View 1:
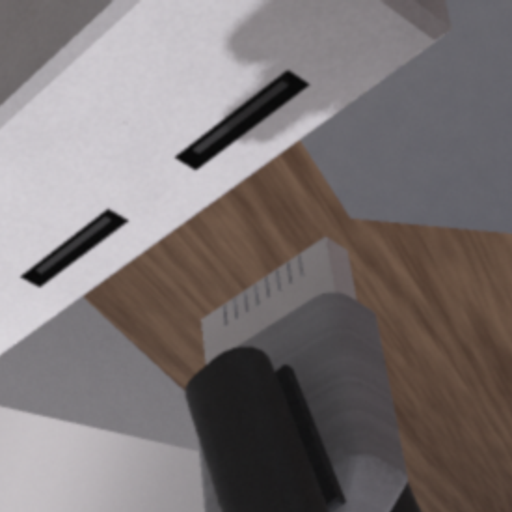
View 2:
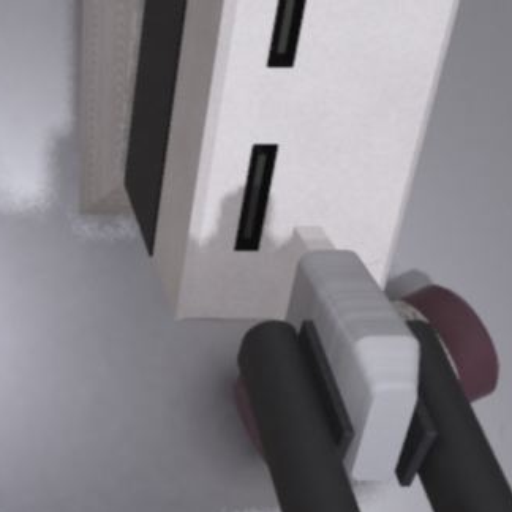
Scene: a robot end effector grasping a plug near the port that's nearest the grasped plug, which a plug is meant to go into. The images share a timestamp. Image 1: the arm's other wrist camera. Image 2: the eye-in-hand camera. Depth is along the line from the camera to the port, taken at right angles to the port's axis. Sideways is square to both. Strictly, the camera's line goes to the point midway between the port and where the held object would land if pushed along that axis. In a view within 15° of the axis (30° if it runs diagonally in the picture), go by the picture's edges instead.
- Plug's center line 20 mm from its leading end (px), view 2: (334, 351)
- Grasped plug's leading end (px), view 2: (294, 282)
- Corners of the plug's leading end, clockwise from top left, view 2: (293, 224), (320, 224), (294, 336), (269, 336)
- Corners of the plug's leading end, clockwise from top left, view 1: (200, 318), (325, 234), (347, 249), (222, 330)
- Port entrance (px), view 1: (239, 122)
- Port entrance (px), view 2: (255, 198)
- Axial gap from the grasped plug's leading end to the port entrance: 30.0 mm
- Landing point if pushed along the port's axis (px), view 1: (249, 120)
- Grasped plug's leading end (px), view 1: (271, 285)
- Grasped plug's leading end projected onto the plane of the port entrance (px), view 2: (250, 203)
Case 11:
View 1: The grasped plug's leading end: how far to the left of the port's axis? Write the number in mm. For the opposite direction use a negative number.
-1.3
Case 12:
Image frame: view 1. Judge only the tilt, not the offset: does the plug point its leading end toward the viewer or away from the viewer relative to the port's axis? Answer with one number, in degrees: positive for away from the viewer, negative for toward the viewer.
2.1
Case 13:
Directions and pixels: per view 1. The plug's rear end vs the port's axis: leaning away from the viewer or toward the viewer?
Toward
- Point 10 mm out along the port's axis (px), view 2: (269, 222)
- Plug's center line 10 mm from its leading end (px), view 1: (279, 345)
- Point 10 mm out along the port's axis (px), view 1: (246, 173)
